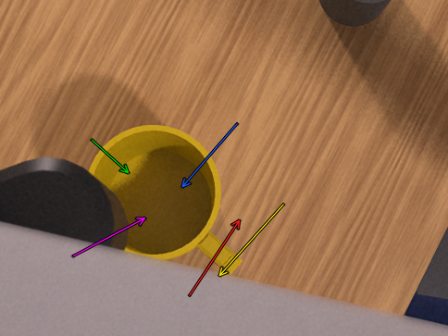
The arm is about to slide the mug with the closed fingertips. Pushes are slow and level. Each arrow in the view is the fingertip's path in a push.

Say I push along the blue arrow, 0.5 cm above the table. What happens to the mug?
It slides along with almost no turn.
